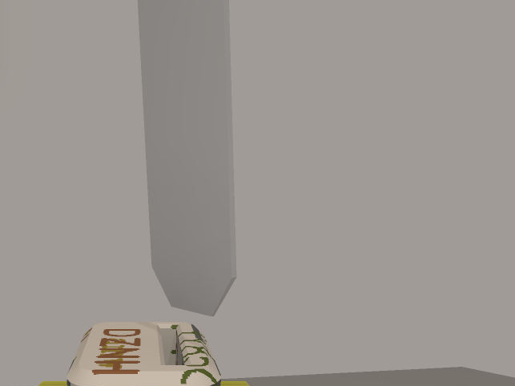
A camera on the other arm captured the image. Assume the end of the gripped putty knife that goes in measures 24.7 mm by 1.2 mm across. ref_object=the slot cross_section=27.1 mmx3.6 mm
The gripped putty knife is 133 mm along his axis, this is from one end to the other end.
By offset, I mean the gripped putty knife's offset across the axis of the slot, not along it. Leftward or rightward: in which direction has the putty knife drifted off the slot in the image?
Rightward
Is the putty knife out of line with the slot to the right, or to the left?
right
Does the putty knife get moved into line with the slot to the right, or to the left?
left
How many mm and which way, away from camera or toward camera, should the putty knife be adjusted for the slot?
1.5 mm away from the camera.
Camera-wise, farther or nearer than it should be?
Nearer
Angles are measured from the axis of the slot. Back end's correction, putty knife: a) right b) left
a
